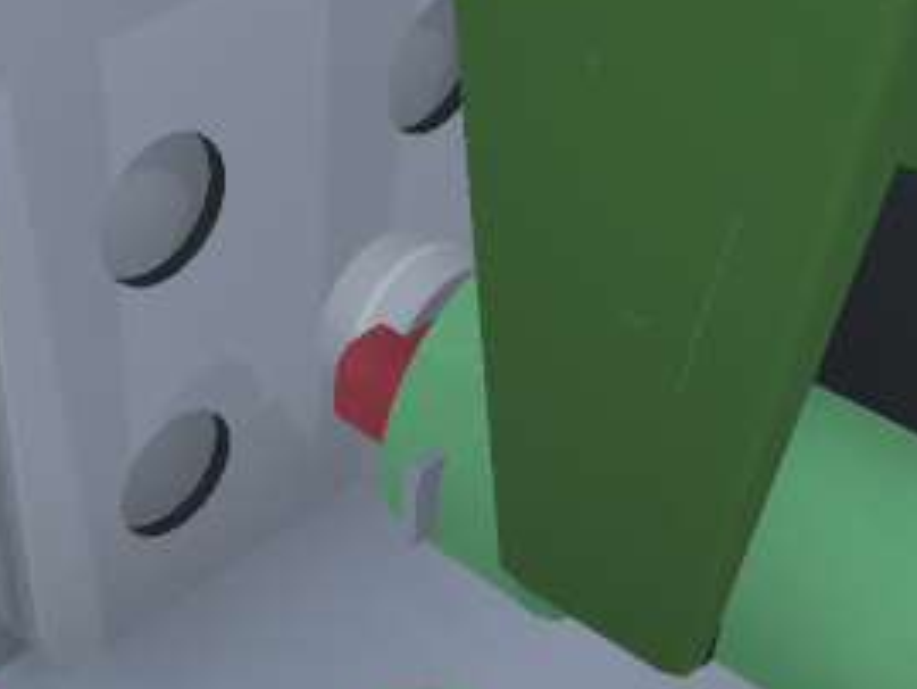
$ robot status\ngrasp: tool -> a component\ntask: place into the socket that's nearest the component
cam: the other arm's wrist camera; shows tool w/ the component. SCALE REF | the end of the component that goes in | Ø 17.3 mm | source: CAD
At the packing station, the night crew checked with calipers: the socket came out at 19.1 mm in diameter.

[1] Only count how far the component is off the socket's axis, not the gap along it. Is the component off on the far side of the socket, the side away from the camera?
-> Yes
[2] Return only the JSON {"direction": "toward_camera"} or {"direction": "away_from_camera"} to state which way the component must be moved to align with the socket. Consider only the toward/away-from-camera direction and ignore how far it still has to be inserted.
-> {"direction": "toward_camera"}
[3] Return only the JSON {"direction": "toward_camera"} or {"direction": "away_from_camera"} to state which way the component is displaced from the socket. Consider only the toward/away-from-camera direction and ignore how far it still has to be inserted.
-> {"direction": "away_from_camera"}
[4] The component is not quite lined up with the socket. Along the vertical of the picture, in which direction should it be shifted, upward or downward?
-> Downward
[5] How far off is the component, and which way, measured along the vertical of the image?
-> 2.5 mm toward the top
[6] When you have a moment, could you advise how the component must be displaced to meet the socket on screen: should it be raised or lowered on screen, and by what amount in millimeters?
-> Lowered, 2.5 mm
